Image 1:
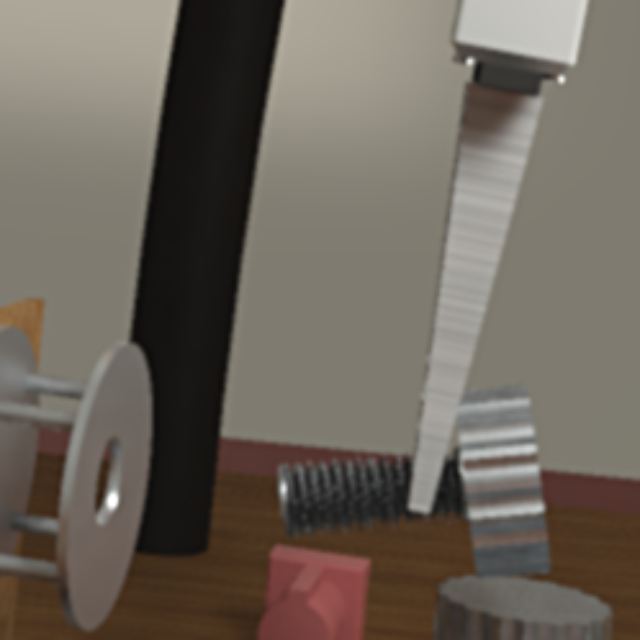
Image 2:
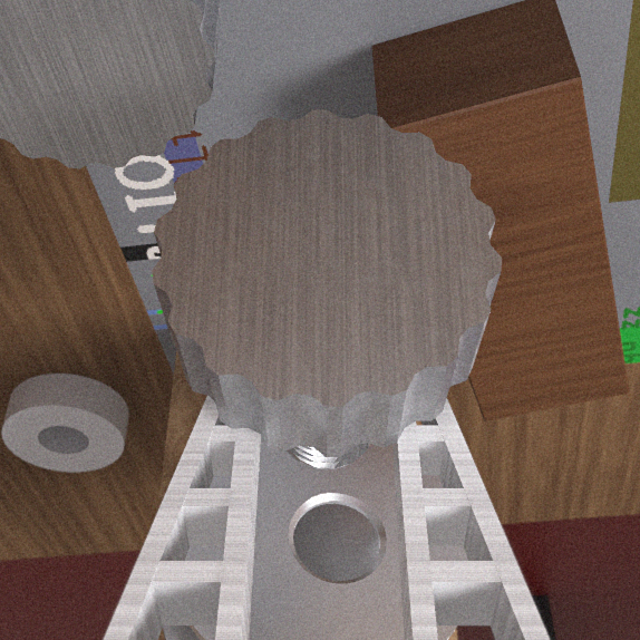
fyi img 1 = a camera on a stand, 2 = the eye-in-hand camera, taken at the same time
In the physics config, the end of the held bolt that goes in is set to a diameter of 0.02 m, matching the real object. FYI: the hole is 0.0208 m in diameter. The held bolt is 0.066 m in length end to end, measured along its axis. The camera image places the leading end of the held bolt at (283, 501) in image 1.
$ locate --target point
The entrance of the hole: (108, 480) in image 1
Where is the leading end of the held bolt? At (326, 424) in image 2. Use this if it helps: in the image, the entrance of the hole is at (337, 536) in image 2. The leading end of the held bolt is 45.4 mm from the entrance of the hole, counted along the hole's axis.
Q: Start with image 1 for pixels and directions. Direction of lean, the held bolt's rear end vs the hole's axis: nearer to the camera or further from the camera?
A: Further
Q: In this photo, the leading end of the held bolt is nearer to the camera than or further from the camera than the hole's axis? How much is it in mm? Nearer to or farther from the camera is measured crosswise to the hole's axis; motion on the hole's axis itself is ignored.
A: Further, 8.7 mm
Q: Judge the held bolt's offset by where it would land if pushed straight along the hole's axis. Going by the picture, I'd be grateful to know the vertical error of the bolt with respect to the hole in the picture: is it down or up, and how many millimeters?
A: Up, 1.7 mm
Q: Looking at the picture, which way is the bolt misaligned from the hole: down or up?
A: Up
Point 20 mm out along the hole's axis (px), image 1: (181, 491)
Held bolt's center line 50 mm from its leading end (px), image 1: (474, 483)
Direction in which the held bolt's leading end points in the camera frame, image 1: [-0.98, 0.12, 0.13]
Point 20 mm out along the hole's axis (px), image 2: (350, 493)
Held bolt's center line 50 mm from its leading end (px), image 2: (326, 302)
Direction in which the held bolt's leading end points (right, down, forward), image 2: [0.00, 0.48, 0.88]
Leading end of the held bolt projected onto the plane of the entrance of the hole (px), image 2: (300, 534)
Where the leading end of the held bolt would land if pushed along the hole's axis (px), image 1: (118, 475)
